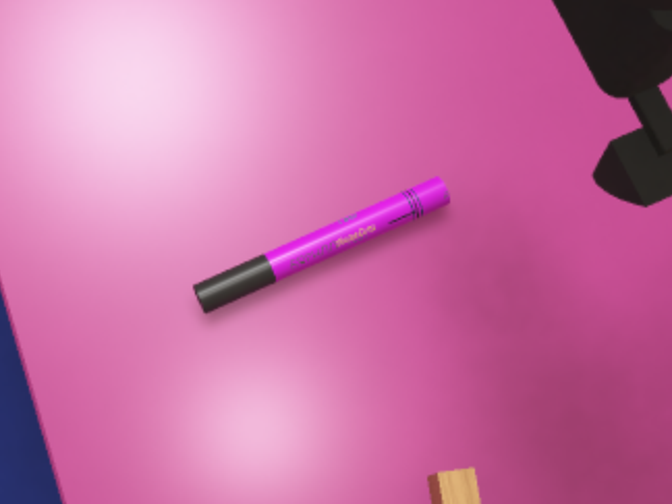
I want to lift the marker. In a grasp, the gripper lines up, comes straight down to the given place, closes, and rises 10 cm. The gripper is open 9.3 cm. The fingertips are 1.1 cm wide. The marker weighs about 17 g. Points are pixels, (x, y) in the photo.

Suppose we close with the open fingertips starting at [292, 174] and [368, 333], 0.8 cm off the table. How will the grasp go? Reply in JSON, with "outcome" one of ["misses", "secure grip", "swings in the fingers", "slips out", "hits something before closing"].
{"outcome": "secure grip"}
